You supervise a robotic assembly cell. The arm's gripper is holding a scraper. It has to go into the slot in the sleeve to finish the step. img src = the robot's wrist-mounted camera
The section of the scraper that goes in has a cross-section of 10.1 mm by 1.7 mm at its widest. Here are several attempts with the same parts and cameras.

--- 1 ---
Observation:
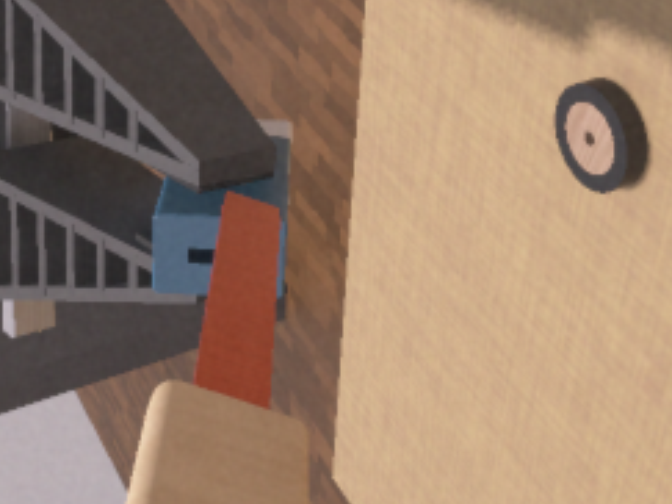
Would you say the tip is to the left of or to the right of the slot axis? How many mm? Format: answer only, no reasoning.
4.6 mm right

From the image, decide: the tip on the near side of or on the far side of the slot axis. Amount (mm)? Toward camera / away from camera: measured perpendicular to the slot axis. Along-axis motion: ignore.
12.0 mm to the near side

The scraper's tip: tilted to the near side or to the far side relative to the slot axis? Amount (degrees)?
0°

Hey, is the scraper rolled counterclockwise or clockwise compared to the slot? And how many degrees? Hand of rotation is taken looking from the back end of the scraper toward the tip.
17° clockwise

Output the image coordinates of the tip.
(252, 201)

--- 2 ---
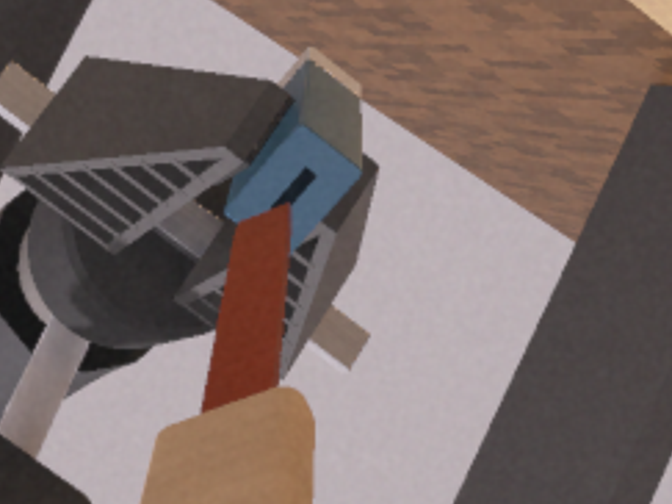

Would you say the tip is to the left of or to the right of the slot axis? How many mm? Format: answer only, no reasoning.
4.5 mm left

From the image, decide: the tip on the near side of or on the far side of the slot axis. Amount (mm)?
2.8 mm to the near side

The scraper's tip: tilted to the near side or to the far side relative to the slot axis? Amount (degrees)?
1° to the far side

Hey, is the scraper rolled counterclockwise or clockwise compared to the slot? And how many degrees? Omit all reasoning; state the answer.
28° clockwise

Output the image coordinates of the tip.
(265, 214)

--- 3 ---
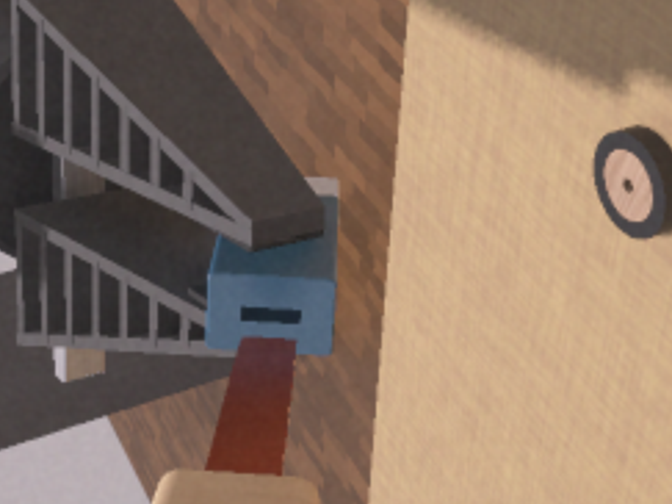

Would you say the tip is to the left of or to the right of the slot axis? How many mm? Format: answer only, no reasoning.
0.4 mm right

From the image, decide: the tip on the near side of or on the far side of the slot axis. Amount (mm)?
0.2 mm to the far side

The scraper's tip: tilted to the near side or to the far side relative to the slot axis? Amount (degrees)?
10° to the far side

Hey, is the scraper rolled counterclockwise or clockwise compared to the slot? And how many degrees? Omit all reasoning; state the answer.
0°

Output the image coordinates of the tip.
(269, 339)

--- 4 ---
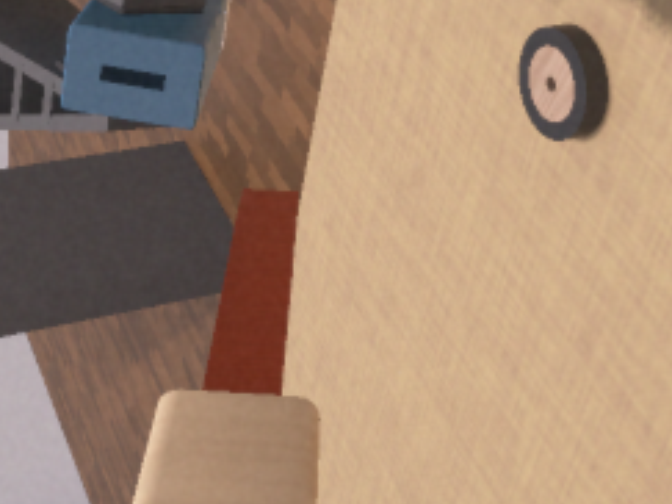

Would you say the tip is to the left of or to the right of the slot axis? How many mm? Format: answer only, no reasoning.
29.0 mm right

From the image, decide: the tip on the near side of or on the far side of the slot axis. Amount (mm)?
11.8 mm to the far side

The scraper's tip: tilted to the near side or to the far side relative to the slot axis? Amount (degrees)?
0°

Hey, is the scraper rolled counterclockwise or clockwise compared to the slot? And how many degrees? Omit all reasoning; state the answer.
7° counterclockwise

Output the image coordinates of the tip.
(271, 192)

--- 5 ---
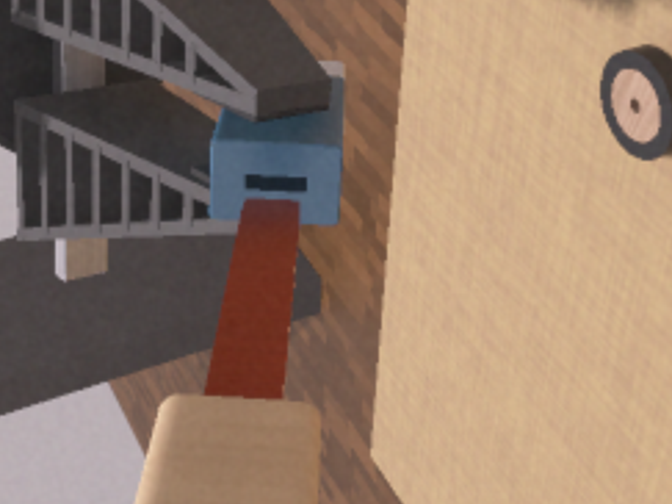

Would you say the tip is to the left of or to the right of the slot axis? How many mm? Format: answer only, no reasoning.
0.0 mm

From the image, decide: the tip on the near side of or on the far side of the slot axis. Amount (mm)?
0.0 mm

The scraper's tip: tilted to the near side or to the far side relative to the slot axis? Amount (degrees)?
0°

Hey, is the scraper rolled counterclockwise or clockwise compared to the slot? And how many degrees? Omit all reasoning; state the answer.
0°

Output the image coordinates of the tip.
(272, 201)

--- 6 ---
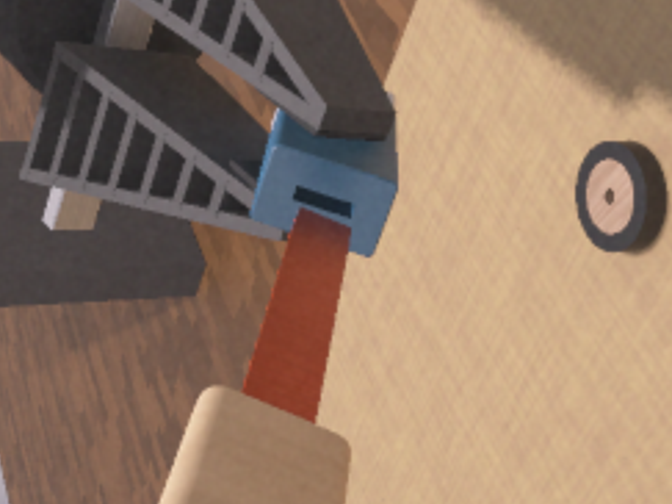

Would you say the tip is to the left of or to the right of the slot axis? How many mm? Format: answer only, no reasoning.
0.5 mm right

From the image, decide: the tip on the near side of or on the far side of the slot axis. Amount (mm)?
0.1 mm to the near side

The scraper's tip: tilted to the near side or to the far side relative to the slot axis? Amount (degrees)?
1° to the far side

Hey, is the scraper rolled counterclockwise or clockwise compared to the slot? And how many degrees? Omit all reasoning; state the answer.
4° clockwise

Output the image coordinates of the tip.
(324, 218)

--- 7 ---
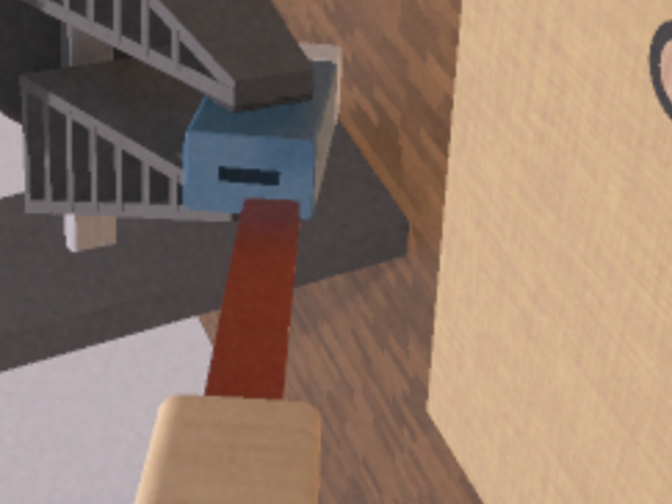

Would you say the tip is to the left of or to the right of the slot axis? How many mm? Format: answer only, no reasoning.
5.5 mm right

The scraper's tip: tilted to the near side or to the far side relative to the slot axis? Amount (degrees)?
4° to the far side

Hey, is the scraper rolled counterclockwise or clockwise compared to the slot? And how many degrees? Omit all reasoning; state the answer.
0°

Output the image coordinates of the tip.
(272, 201)
